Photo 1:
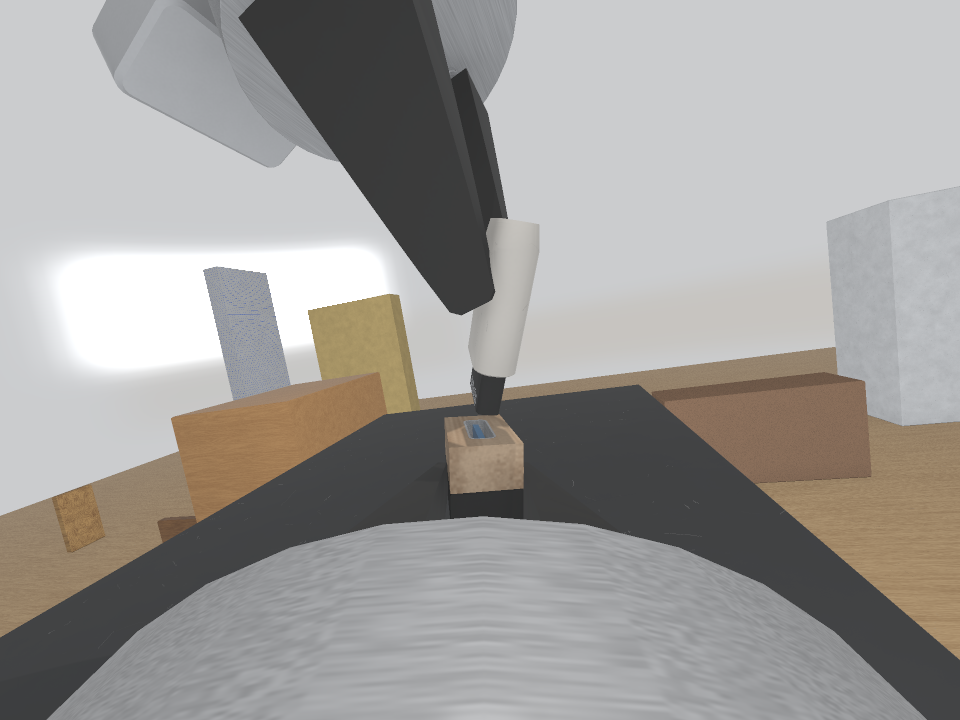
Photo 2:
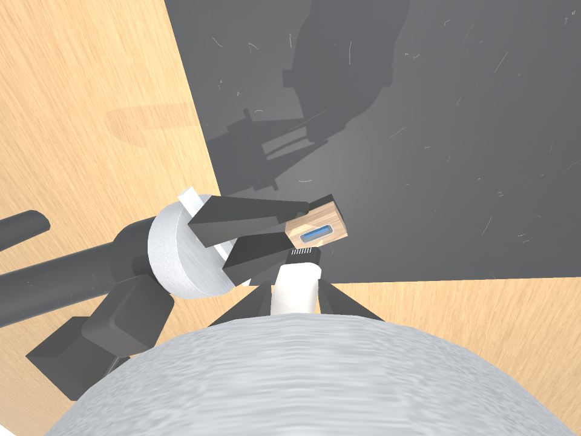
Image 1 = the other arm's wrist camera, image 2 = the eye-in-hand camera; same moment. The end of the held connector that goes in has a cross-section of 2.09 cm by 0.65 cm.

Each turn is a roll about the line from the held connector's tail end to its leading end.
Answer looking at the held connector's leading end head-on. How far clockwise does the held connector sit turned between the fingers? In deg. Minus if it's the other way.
+29
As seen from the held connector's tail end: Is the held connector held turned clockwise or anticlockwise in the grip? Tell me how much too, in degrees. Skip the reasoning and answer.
Anticlockwise, 29°
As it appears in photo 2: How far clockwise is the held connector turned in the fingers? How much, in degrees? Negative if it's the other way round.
-29
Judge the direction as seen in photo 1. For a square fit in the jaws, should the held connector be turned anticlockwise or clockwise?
Clockwise
